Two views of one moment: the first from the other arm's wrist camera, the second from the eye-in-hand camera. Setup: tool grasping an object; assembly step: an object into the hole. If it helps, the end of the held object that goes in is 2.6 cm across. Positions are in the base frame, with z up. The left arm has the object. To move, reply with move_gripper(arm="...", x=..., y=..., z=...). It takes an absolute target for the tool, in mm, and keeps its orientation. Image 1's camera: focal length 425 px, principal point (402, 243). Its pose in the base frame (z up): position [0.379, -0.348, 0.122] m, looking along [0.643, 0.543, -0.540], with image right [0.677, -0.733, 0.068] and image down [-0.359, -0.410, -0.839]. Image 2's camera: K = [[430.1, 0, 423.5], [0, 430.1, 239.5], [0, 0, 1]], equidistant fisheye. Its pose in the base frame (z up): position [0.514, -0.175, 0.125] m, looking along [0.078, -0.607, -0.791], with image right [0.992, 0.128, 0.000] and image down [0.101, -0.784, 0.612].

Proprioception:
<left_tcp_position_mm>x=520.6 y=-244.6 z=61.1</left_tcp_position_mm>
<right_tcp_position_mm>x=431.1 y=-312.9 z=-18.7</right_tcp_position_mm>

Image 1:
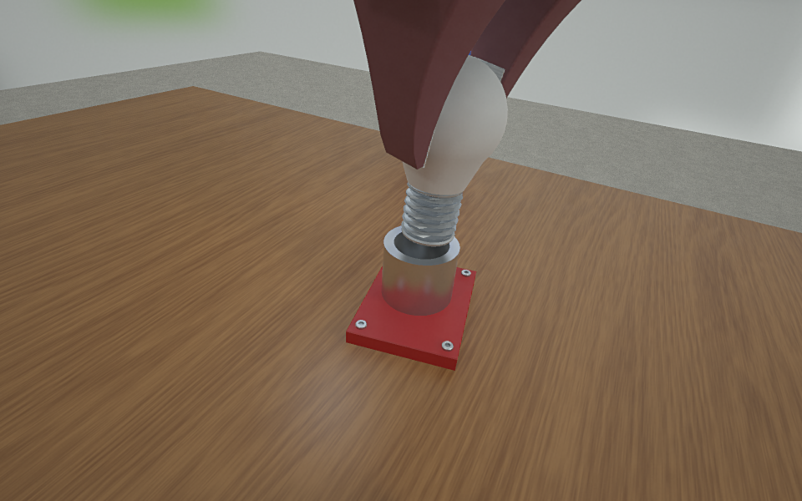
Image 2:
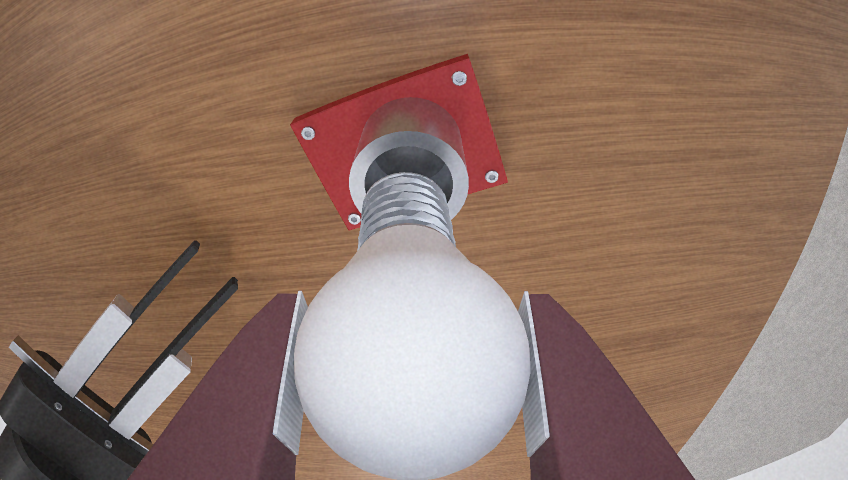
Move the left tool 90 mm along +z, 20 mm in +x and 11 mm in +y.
move_gripper(arm="left", x=540.6, y=-233.6, z=151.1)

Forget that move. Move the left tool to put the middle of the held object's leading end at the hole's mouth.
move_gripper(arm="left", x=521.2, y=-241.5, z=53.9)
